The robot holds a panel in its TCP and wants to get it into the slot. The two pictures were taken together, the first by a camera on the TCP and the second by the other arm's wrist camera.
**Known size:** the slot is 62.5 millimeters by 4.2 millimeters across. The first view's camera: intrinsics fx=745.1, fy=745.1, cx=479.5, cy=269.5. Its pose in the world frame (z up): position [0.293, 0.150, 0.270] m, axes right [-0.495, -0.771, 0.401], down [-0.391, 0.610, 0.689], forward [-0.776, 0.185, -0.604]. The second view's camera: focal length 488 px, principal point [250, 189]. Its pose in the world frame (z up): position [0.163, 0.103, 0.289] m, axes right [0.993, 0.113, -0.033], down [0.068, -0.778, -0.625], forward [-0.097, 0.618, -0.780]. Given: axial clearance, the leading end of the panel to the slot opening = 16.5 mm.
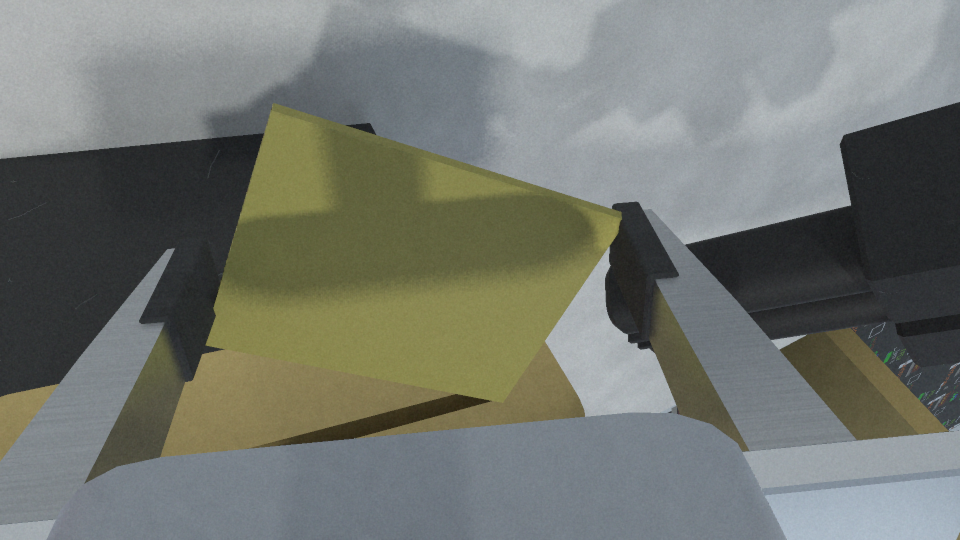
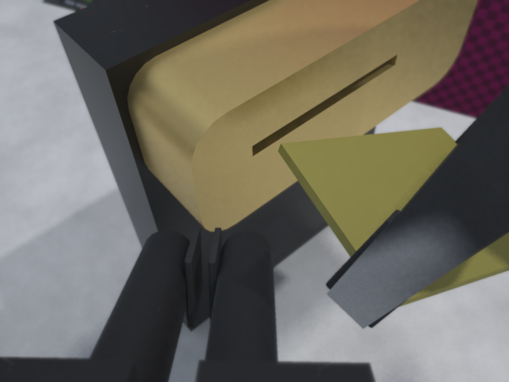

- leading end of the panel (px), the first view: [363, 371]
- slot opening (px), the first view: [356, 429]
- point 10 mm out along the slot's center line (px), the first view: [359, 401]
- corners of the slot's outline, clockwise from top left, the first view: [198, 461], [485, 386], [492, 400], [202, 480]
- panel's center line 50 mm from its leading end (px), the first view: [462, 169]
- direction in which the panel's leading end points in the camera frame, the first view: [-0.41, 0.72, 0.56]
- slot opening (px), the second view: [330, 101]
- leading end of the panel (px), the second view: [366, 137]
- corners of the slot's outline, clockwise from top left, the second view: [252, 146], [397, 54], [394, 64], [252, 156]
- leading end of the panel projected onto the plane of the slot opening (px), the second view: [326, 109]
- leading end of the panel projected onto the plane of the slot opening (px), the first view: [358, 418]
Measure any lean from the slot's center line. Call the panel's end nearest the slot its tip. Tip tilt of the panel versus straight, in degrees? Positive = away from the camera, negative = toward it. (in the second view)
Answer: +10°
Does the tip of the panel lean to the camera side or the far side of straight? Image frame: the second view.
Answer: It leans to the far side, by 10°.
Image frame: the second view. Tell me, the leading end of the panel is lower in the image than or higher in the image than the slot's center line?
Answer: lower
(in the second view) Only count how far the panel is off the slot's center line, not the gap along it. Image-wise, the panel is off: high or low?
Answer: Low
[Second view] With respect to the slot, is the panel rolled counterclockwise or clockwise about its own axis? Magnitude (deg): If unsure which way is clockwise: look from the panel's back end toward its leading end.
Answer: clockwise, 18°
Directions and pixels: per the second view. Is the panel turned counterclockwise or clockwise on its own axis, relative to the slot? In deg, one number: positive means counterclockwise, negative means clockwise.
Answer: -18
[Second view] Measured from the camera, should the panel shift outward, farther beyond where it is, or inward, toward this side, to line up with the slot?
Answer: Inward
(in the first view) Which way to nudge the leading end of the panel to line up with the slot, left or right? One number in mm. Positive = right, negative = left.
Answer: 0
